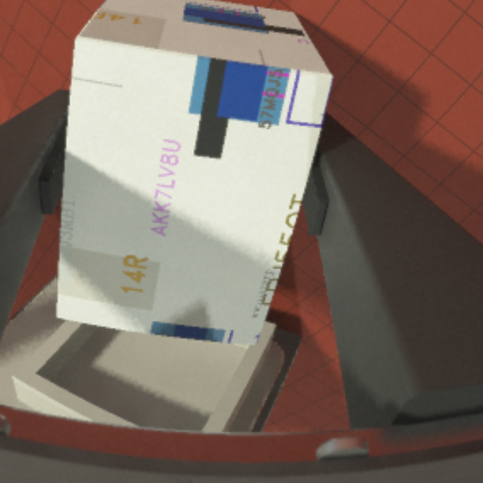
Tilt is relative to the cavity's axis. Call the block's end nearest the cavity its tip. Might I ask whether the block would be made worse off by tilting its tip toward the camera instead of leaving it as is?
Yes

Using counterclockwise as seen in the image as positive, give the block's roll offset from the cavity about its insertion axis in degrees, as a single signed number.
23

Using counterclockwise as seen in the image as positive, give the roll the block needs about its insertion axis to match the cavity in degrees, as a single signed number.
-23

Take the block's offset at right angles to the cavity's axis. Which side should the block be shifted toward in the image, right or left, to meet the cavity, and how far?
Left, 1.8 mm

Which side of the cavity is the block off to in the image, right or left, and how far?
Right, 1.8 mm

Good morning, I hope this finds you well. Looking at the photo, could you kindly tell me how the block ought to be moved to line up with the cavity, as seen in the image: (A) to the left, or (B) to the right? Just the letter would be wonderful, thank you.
A

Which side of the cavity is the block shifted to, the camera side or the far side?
The far side, 2.4 mm.

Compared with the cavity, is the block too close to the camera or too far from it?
Too far

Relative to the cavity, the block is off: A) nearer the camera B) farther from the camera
B

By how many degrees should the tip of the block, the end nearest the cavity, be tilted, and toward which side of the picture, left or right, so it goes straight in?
5° to the right

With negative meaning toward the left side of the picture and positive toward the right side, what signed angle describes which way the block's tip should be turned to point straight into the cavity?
+5°

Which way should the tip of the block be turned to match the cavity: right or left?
Right
